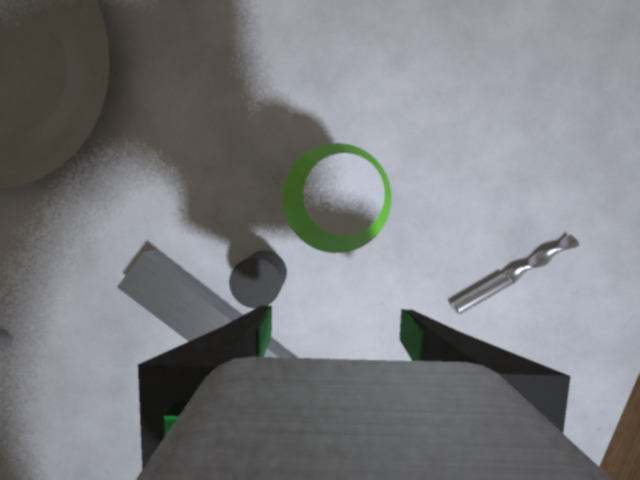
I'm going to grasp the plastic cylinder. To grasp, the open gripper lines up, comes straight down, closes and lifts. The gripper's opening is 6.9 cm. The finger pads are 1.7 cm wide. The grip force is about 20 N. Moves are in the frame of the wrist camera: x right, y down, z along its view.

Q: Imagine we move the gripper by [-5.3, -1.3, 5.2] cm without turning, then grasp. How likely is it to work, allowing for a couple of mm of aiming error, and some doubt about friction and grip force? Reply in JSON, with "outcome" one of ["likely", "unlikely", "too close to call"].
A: {"outcome": "too close to call"}

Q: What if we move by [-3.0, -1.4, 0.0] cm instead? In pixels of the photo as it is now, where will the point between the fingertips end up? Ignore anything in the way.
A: [279, 296]

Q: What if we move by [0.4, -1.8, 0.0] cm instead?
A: [343, 289]

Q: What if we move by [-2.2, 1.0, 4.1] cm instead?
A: [300, 319]

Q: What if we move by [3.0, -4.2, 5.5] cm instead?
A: [372, 243]

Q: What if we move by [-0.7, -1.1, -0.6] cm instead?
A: [324, 305]

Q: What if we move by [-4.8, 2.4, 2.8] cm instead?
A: [258, 347]
